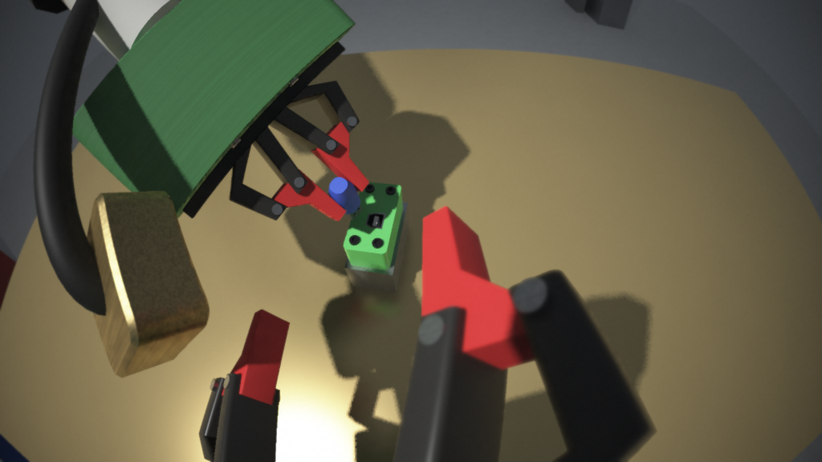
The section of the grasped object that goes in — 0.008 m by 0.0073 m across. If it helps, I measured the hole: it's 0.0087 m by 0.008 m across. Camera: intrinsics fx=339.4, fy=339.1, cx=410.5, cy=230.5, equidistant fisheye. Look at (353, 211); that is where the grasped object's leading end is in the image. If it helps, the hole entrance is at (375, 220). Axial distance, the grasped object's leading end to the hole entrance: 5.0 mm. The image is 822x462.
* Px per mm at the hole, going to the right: 1.8
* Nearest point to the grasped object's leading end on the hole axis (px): (374, 215)
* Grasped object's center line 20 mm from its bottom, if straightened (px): (346, 188)
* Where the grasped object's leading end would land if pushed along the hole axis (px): (355, 217)

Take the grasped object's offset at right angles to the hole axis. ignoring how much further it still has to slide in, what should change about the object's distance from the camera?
make it closer

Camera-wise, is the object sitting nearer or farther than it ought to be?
farther

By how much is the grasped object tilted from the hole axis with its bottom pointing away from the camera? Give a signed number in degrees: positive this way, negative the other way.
13

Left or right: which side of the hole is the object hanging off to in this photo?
left

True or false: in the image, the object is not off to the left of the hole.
False

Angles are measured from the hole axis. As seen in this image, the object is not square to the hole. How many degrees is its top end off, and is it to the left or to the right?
5 degrees, to the left

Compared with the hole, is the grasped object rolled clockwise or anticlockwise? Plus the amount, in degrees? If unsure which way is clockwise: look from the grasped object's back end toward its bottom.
Clockwise, 26 deg
